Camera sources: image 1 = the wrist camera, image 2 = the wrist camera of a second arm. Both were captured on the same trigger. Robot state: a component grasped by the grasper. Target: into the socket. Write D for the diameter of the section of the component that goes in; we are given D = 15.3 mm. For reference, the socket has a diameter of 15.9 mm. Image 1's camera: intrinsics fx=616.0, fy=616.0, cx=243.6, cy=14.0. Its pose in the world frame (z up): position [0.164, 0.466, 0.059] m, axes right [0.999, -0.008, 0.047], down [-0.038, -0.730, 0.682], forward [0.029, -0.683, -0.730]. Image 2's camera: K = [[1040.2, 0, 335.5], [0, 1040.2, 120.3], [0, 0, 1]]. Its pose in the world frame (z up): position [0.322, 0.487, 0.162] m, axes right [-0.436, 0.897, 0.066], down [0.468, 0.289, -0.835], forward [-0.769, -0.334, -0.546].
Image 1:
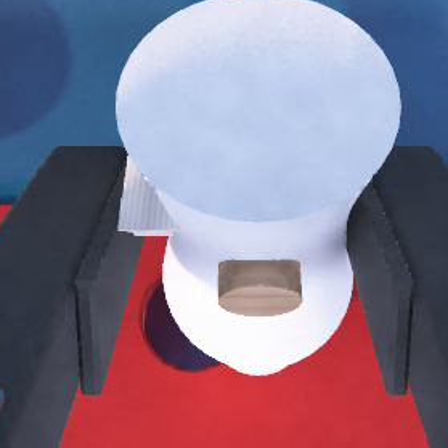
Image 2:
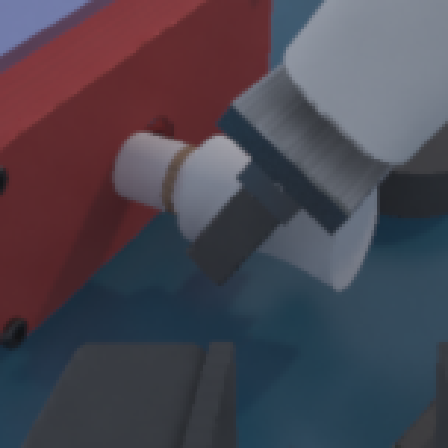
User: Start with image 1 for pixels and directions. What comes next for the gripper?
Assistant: Swing the component's tail end 2° to the far side, pivoting on its leading end. Shift the component 9 mm left and 2 mm to the far side. Then guide it straight in.

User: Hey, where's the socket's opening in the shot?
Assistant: (196, 309)

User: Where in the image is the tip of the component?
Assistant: (257, 318)

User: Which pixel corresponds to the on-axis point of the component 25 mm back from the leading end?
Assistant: (257, 243)

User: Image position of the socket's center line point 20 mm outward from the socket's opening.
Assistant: (186, 246)

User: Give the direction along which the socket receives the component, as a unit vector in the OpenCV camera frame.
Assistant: [0.01, 0.73, 0.68]

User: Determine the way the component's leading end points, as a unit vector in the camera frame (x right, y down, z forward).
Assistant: [0.02, 0.70, 0.71]

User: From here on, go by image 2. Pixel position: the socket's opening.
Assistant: (154, 150)

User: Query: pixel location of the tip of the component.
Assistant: (133, 164)

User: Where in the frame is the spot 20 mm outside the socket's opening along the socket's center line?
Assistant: (228, 177)

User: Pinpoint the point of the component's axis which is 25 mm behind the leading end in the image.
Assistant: (229, 195)

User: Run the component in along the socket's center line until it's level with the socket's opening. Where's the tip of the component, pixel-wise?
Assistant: (130, 163)

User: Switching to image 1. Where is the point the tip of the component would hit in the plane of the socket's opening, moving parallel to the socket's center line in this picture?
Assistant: (257, 320)

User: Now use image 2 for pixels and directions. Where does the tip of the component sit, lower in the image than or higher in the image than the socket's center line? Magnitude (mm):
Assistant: 5 mm lower

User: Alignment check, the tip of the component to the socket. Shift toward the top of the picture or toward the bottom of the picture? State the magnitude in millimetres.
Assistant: 5 mm up

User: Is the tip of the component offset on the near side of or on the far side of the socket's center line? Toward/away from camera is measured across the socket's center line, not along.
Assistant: near side

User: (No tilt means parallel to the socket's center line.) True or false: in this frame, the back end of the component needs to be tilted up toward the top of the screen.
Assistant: False

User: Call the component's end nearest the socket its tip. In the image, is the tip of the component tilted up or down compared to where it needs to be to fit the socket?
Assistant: down
